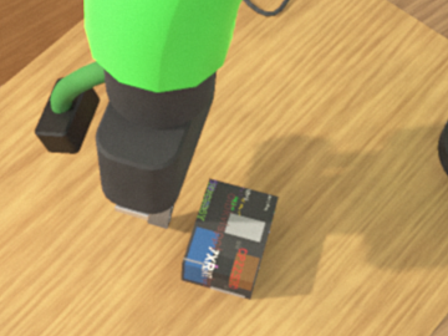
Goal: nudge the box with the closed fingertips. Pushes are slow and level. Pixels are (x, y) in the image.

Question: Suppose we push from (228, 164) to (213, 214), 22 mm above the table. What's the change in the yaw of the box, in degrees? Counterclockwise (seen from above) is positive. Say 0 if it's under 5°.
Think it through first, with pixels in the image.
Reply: In the image, it goes mostly down.
The center of mass is at (229, 238).
The push's line passes left of the center of mass.
Pushing down, left of the center of mass, turns it counterclockwise.
Answer: 11
